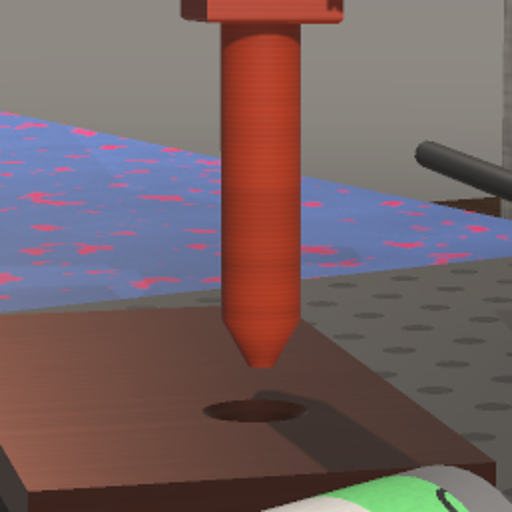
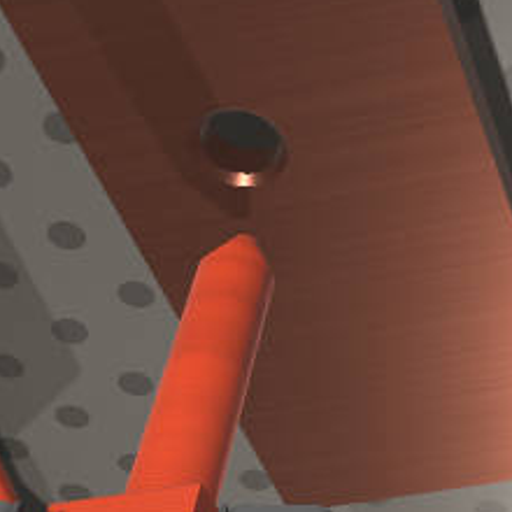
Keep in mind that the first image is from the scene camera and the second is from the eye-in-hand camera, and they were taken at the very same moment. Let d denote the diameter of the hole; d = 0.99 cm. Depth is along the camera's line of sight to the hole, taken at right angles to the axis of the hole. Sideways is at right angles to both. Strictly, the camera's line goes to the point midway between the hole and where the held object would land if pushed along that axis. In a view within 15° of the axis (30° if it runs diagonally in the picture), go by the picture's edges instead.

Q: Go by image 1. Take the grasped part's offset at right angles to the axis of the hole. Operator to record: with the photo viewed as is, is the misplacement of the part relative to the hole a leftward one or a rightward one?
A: Rightward

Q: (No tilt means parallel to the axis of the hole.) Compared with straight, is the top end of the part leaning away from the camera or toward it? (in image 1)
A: Away

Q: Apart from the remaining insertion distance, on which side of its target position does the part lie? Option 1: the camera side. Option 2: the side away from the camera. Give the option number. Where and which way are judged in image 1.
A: 2

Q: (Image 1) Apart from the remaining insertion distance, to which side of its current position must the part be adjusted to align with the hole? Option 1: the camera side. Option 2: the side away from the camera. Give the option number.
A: 1

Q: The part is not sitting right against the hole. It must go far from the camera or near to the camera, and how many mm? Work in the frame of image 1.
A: Near to the camera, by 13.1 mm.
